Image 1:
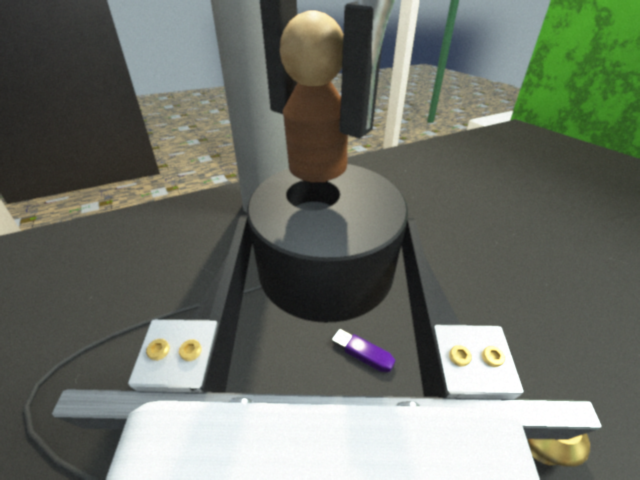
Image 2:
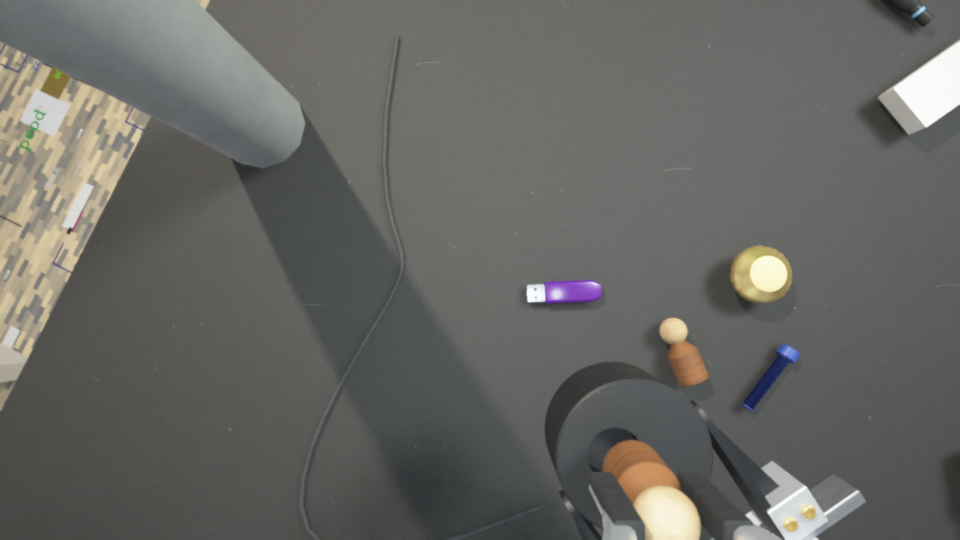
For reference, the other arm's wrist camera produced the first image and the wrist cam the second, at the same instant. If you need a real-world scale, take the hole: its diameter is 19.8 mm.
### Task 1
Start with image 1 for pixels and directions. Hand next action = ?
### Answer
Move the held game piece 1.8 mm left and 1.5 mm farther from the camera. Then slide it straight in.
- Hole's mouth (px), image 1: (313, 193)
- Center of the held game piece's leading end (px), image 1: (318, 167)
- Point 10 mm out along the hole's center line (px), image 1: (312, 169)
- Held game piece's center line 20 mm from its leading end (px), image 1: (315, 106)
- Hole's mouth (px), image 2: (615, 455)
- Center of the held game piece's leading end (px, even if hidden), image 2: (631, 468)
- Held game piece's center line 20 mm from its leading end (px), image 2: (649, 496)
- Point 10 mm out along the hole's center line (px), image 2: (623, 466)
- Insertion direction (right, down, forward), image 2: [0.00, 0.00, 1.00]
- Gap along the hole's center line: 11.8 mm
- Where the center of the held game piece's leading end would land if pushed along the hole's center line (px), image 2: (622, 455)
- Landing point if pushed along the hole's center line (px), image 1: (318, 196)
